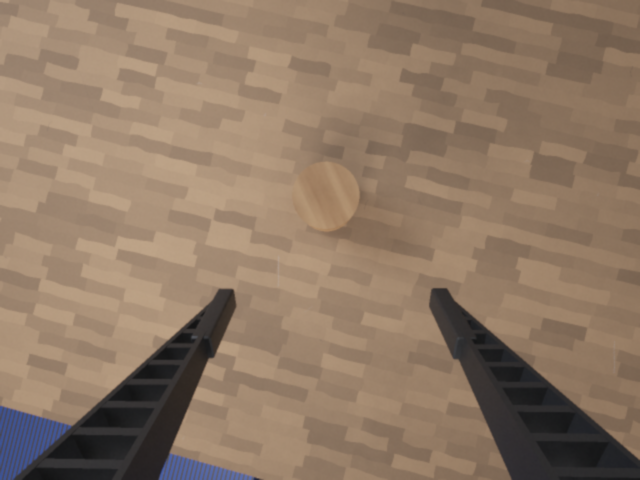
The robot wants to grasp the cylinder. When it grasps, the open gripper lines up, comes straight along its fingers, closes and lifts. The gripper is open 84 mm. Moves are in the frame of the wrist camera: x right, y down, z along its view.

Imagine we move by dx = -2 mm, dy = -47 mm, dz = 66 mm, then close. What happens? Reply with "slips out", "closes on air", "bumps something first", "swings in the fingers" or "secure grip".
secure grip

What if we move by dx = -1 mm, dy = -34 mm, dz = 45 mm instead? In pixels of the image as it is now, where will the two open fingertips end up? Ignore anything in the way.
[255, 224] and [401, 223]

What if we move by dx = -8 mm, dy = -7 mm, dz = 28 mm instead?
[233, 274] and [394, 273]
